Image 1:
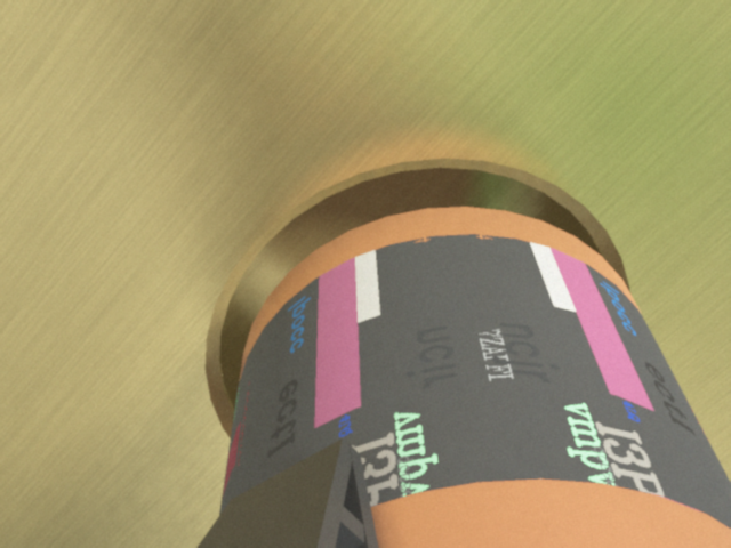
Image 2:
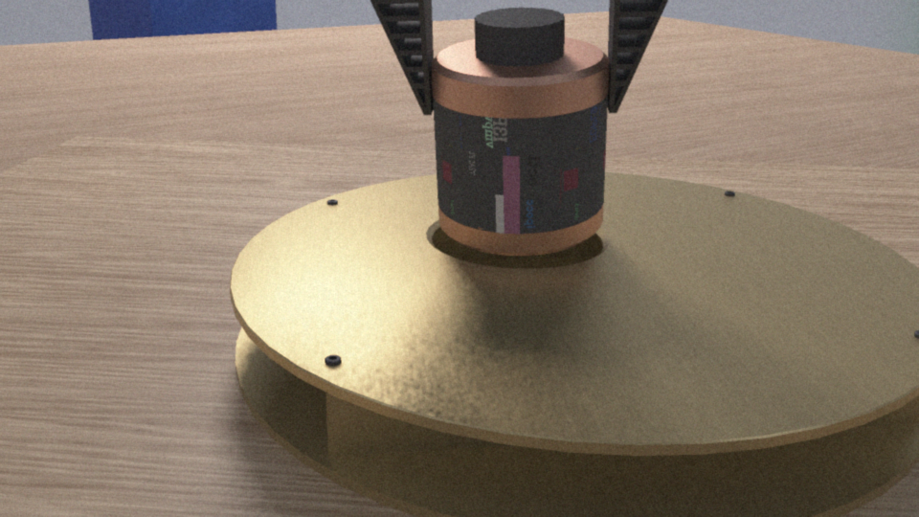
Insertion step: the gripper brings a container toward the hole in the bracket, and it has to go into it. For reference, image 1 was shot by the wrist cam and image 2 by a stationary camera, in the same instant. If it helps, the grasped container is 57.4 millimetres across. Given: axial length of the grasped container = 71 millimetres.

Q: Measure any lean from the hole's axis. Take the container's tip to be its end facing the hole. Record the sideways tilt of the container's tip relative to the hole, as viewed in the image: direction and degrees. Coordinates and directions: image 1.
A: Right, 7°
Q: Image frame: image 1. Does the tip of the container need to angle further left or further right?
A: Further left
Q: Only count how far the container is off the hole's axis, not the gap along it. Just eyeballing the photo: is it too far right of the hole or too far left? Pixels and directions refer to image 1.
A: It's too far right.
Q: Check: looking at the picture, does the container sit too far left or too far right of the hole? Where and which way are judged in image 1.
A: Too far right
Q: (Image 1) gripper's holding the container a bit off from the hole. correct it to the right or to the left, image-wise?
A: to the left
